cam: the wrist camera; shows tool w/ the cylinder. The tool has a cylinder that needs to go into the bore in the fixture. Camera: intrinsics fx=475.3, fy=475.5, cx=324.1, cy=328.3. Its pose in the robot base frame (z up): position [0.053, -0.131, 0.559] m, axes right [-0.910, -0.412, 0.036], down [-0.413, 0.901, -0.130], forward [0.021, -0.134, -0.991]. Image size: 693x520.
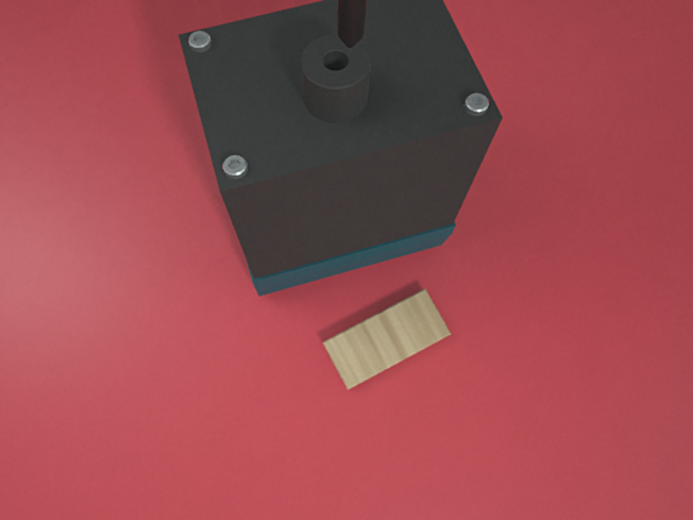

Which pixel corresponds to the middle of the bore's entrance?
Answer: [335, 59]
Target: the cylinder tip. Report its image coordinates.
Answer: [349, 44]
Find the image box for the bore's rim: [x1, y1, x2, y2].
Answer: [323, 50, 348, 69]
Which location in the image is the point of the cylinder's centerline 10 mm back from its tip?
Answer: [352, 7]
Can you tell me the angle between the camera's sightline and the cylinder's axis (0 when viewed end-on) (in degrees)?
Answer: 41 degrees
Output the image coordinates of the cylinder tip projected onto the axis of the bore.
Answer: [335, 27]
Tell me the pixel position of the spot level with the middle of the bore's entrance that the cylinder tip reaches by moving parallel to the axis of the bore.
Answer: [348, 76]
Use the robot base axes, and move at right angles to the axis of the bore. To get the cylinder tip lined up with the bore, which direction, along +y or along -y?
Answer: -y
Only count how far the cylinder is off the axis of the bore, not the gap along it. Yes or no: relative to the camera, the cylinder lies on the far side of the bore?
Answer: No
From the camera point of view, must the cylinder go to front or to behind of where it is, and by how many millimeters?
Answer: To behind, 5 mm
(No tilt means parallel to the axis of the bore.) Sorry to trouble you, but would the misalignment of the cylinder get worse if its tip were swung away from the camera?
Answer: Yes
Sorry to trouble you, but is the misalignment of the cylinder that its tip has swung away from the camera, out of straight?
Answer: Yes
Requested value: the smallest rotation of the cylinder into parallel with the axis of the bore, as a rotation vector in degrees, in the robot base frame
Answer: [7, 4, 0]
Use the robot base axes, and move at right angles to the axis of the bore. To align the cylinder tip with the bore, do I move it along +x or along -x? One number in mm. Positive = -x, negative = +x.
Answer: -5
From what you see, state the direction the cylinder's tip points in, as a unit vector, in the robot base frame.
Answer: [-0.06, 0.02, -1.00]
